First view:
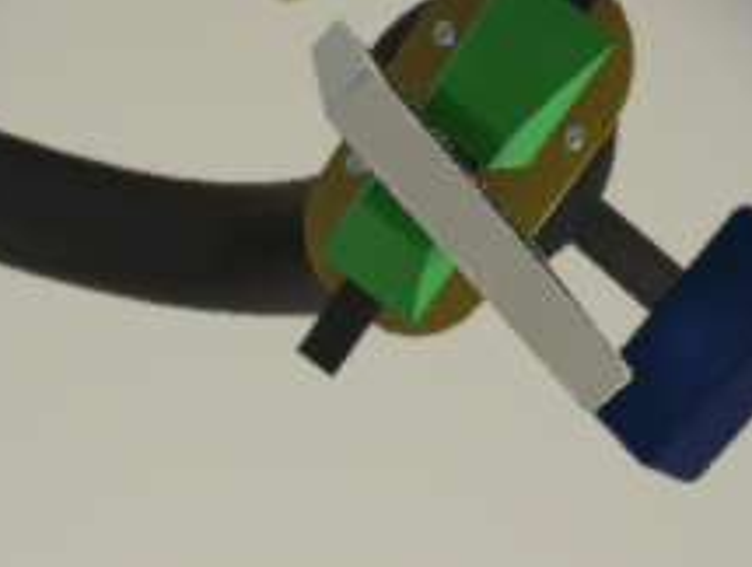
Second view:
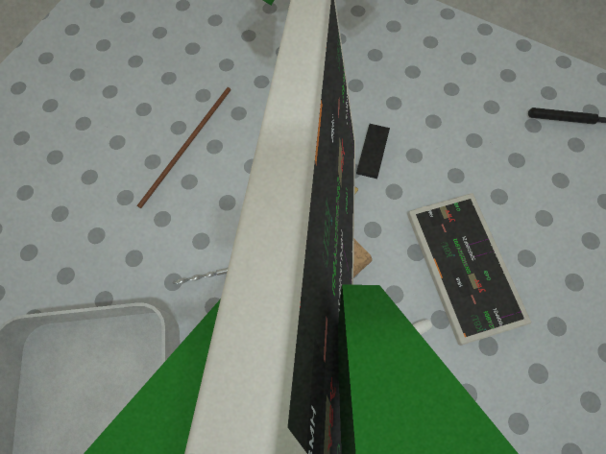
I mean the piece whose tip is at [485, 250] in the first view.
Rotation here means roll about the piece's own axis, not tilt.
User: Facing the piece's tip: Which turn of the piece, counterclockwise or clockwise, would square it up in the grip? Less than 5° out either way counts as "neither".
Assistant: Counterclockwise
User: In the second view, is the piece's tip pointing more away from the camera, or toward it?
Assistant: Away
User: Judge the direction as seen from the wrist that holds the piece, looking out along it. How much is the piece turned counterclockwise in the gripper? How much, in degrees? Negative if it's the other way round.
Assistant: +11.6
